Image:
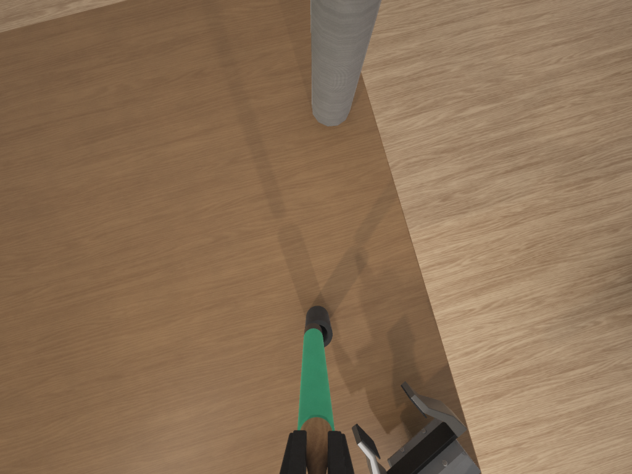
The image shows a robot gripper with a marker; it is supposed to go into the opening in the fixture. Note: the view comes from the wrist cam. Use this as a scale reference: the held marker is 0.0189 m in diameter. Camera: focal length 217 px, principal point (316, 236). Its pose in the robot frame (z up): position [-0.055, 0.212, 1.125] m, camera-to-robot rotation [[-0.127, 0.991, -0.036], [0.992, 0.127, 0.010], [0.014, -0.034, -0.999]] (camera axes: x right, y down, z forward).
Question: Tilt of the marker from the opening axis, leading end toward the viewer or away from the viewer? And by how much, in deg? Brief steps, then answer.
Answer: Leading end at (313, 331)
50 mm back along its center line: (313, 357)
If it were straight, that would be at (313, 356)
The difference has a component of 1.6 px away from the viewer
At about 1.24 px/mm, that's 1.6 / 1.24 = 1.3 mm
Its back end leans asin(1.3 / 50) = 1° that way, so its leading end points toward the viewer
=> 1° toward

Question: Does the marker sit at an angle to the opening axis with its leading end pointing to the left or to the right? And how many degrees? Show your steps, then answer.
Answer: Leading end at (313, 331)
50 mm back along its center line: (313, 357)
If it were straight, that would be at (313, 356)
The difference has a component of 0.7 px to the right
At about 1.22 px/mm, that's 0.7 / 1.22 = 0.6 mm
Its back end leans asin(0.6 / 50) = 1° that way, so its leading end points to the left
=> 1° left

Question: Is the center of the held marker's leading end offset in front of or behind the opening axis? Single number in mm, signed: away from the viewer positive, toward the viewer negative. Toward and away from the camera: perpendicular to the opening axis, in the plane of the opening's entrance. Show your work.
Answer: Leading end at (313, 331), opening at (318, 334)
Gap along the axis ≈ 11.3 mm
Pushed straight in, it lands at (313, 327)
Its miss has a component of 7.1 px toward the viewer
Scale that way ≈ 0.92 px/mm
Offset = 7.1 / 0.92 = 7.7 mm
=> -7.7

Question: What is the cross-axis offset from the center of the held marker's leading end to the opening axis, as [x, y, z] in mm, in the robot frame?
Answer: [6.6, 6.8, 0.0]

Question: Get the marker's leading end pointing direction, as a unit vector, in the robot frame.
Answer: [-0.02, -0.01, -1.00]

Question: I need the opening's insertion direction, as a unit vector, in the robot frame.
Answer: [0.00, 0.00, -1.00]

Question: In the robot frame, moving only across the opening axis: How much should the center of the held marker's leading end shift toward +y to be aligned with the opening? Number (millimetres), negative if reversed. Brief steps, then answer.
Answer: Move to the right ≈ 5.7 mm, along [-0.16, 0.99, 0.00]
Move away from the viewer ≈ 7.7 mm, along [0.99, 0.16, 0.00]
y: 5.7 × 0.99 + 7.7 × 0.16 = 6.9 mm
=> 6.9

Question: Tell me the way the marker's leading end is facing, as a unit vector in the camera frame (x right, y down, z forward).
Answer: [-0.03, 0.01, 1.00]
